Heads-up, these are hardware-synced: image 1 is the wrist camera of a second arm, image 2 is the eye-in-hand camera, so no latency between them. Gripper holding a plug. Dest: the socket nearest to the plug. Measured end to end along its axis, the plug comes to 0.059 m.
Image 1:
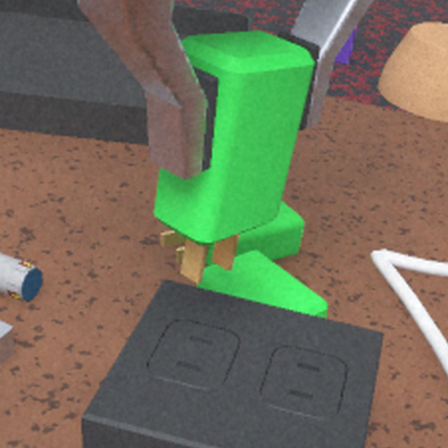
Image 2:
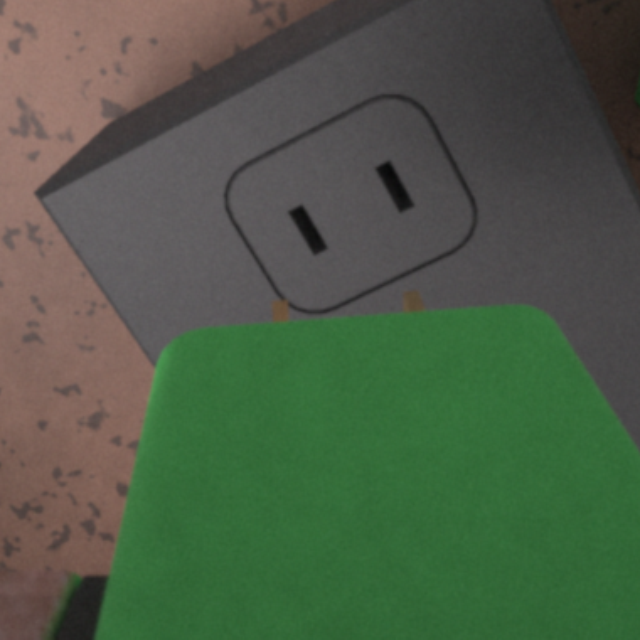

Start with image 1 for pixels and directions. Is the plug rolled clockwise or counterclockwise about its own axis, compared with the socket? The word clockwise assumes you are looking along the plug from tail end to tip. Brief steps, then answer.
Across its tip, its midline runs from (198, 267) to (215, 277)
Matched to the socket, that would run from (195, 269) to (217, 275)
So it's rolled about 26° clockwise
So: clockwise
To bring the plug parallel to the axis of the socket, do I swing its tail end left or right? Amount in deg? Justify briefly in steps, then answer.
Tip at (206, 272)
50 mm back along its center line: (241, 86)
If it were straight, that would be at (225, 89)
The difference has a component of 16.5 px right
At about 4.38 px/mm, that's 16.5 / 4.38 = 3.8 mm
Its tail end leans asin(3.8 / 50) = 4° that way, so its tip points left
So: left, 4 degrees
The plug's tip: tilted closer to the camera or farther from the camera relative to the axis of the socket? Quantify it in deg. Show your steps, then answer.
Tip at (206, 272)
50 mm back along its center line: (241, 86)
If it were straight, that would be at (225, 89)
The difference has a component of 7.3 px farther from the camera
At about 1.67 px/mm, that's 7.3 / 1.67 = 4.4 mm
Its tail end leans asin(4.4 / 50) = 5° that way, so its tip points closer to the camera
So: closer, 5 degrees
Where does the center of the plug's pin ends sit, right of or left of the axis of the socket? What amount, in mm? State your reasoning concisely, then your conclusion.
Tip at (206, 272), socket at (195, 352)
Gap along the axis ≈ 29.4 mm
Pushed straight in, it lands at (198, 354)
Its miss has a component of 3.2 px right
Scale that way ≈ 3.36 px/mm
Offset = 3.2 / 3.36 = 1.0 mm
So: right, 1.0 mm
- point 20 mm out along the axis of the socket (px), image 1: (200, 299)
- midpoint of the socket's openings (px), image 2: (351, 208)
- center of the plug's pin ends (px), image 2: (346, 323)
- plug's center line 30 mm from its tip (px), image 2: (385, 533)
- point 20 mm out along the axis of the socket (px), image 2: (346, 273)
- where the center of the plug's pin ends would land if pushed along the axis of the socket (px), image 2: (353, 216)
